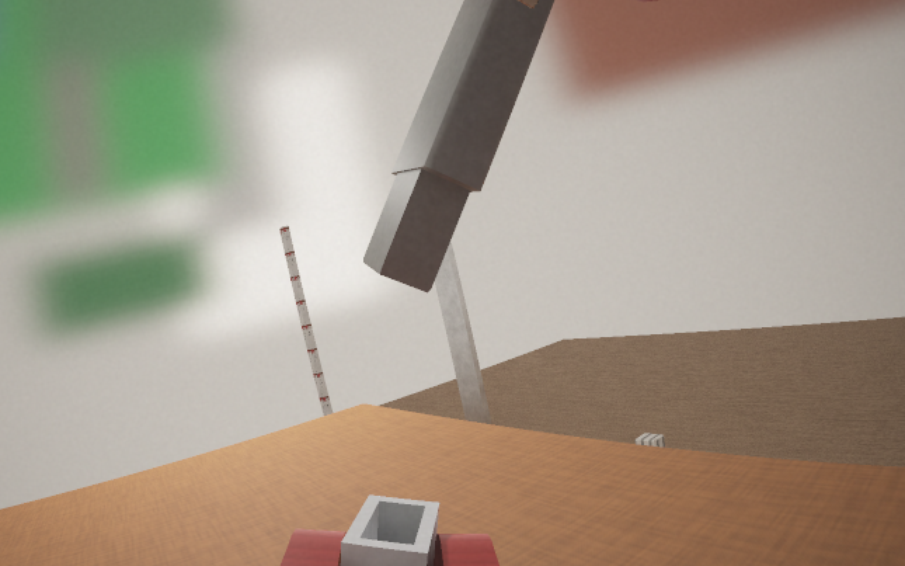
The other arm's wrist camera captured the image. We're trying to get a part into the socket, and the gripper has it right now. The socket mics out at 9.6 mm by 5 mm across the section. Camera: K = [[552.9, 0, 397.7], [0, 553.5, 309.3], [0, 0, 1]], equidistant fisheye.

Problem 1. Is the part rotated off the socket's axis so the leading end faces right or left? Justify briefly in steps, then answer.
Leading end at [393, 276]
20 mm back along its center line: [470, 84]
If it were straight, that would be at [405, 75]
The difference has a component of 64.5 px right
At about 10.29 px/mm, that's 64.5 / 10.29 = 6.3 mm
Its tail end leans asin(6.3 / 20) = 18° that way, so its leading end points left
Final answer: left

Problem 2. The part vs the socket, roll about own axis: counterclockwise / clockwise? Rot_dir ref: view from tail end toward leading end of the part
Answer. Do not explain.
counterclockwise

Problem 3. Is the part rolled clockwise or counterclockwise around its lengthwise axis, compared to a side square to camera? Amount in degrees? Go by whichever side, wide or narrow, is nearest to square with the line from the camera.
14° counterclockwise

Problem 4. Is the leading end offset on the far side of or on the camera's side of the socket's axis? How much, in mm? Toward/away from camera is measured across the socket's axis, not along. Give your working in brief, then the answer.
Leading end at [393, 276], socket at [395, 521]
Gap along the axis ≈ 24.0 mm
Pushed straight in, it lands at [378, 516]
Its miss has a component of 3.5 px away from the camera
Scale that way ≈ 4.0 px/mm
Offset = 3.5 / 4.0 = 0.9 mm
Final answer: 0.9 mm to the far side

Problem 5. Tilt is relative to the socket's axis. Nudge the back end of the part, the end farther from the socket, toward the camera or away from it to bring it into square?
Away from it
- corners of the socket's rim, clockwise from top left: [379, 500], [425, 506], [414, 544], [359, 538]
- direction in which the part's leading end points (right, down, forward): [-0.37, 0.92, 0.11]
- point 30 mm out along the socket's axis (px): [414, 212]
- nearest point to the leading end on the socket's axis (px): [410, 277]
